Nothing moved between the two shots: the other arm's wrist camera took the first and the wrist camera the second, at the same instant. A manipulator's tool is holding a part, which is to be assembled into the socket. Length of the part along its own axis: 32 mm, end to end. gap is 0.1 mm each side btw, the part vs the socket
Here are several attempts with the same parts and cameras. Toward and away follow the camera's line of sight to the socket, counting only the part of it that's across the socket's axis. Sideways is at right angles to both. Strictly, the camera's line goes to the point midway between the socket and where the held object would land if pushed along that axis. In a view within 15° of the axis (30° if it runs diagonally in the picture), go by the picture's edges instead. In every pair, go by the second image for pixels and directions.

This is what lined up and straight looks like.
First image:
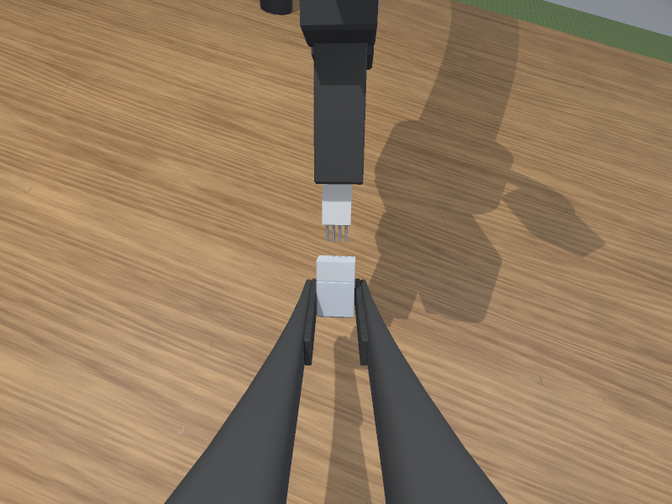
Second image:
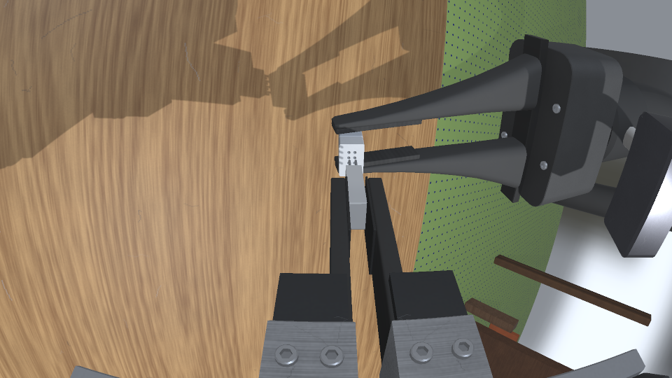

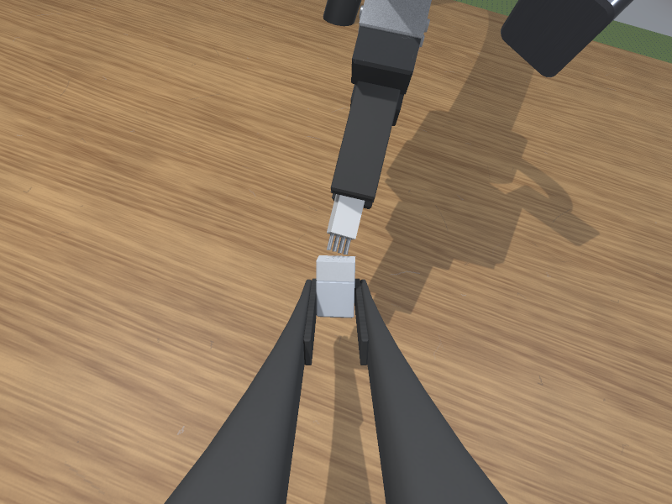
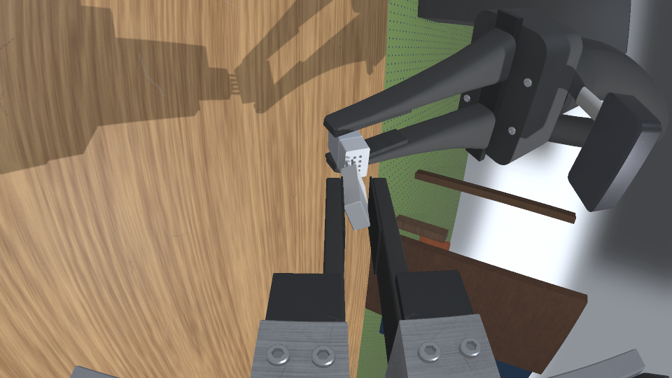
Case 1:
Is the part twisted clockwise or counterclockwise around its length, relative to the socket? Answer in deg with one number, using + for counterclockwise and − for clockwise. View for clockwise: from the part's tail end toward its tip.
21

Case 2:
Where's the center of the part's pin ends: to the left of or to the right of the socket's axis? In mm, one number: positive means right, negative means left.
-2.4

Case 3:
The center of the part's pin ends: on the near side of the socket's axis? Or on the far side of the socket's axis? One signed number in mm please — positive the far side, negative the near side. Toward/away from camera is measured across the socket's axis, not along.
-1.2
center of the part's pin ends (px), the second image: (352, 168)
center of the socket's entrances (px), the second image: (356, 164)
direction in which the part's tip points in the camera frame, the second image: [0.00, -0.53, 0.85]
